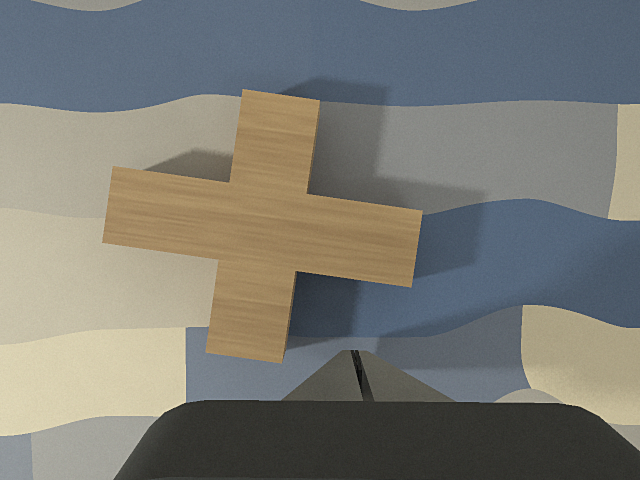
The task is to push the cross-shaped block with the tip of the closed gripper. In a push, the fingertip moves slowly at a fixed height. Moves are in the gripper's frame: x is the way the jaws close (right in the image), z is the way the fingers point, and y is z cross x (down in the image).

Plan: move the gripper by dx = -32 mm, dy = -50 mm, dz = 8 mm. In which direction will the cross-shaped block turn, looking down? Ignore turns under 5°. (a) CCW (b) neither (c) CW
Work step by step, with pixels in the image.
The push goes from (353, 365) to (275, 239).
In the image, it goes mostly up.
The center of mass is at (265, 227).
The push's line passes through the center of mass.
Pushing up, through the center of mass, slides it with almost no turn.
Answer: b

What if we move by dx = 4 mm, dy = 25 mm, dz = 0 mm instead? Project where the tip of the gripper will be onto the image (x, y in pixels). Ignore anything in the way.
(360, 420)

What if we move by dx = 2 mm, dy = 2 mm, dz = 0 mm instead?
(357, 370)

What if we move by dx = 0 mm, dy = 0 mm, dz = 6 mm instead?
(352, 358)
